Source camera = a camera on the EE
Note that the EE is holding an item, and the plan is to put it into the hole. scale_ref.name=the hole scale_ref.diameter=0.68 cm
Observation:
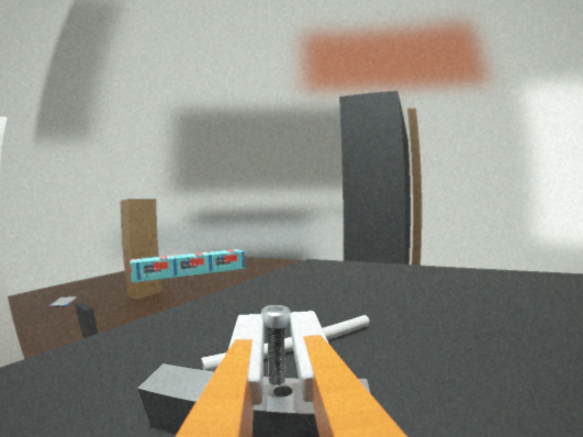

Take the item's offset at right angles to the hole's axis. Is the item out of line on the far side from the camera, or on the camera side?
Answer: On the far side from the camera, 3 mm.
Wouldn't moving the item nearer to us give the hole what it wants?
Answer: Yes
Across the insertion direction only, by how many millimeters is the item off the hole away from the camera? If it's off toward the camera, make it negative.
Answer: +3 mm
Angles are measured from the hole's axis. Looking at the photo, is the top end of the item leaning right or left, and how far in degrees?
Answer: Right, 2°
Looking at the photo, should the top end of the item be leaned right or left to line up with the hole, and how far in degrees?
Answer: Left, 2°
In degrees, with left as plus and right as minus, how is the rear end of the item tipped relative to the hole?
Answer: -2°
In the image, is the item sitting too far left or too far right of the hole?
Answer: Left
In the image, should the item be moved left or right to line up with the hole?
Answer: Right
